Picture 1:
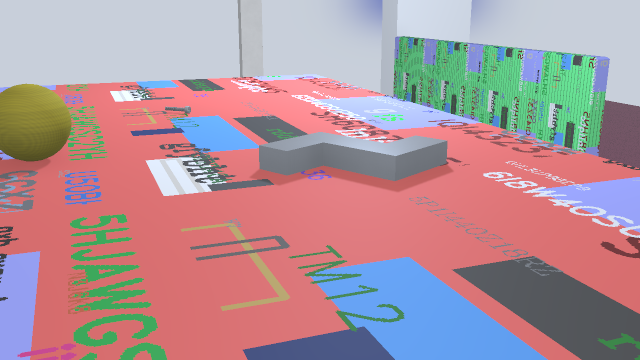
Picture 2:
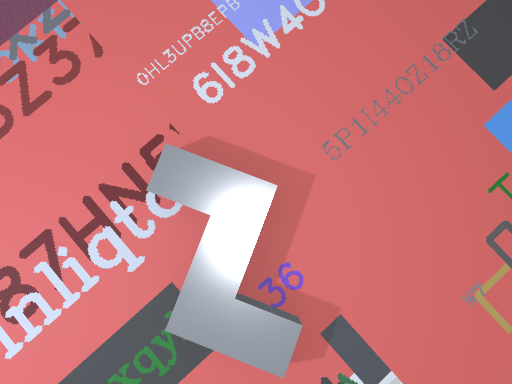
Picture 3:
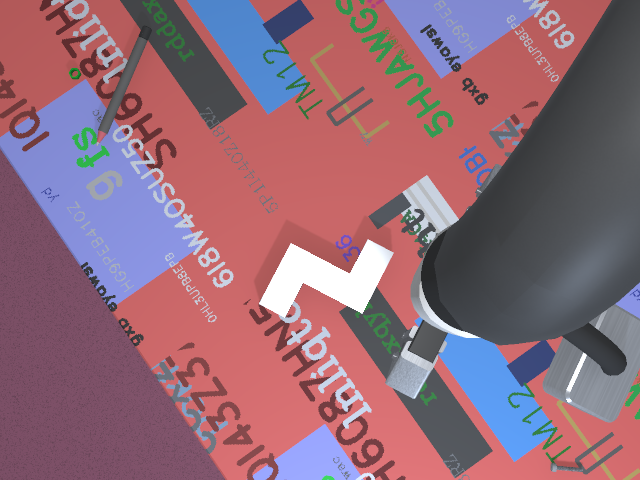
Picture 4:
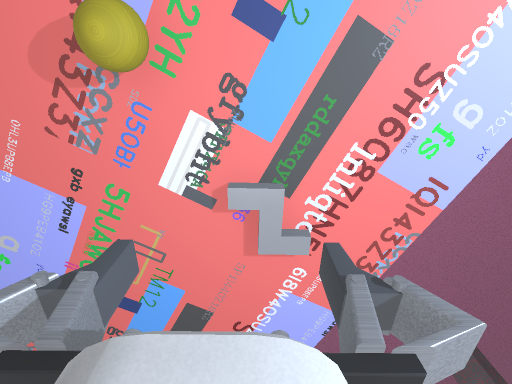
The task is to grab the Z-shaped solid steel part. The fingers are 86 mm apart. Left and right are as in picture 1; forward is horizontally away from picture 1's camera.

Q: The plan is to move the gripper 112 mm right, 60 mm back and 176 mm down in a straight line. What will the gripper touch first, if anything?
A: The Z-shaped solid steel part
